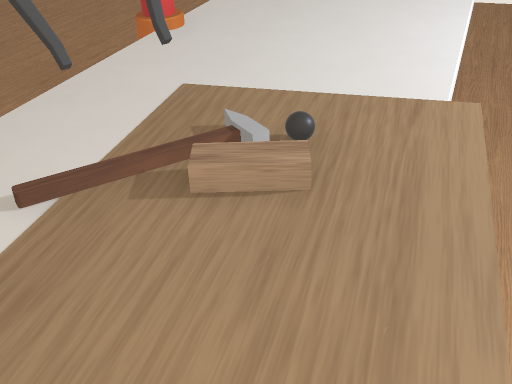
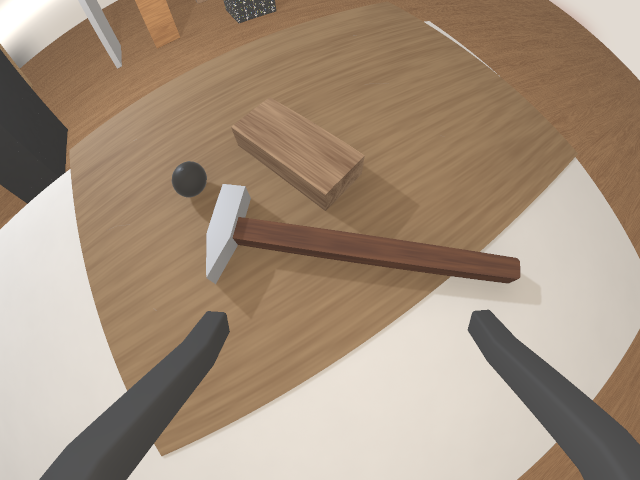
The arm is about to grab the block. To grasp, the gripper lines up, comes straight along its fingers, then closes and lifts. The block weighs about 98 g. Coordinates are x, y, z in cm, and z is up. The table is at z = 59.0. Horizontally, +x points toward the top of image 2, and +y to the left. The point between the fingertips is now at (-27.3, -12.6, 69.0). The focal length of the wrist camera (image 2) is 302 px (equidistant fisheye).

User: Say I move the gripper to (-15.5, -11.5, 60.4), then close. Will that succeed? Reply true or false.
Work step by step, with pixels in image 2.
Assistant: Open fingertips: (261, 189) and (390, 189)
Their height above the table: 1.4 cm
Way in: clear.
The fingers overlap it by 1.9 cm from their tips.
They meet a corner or a slope.
That's too steep for friction to hold.
Answer: false
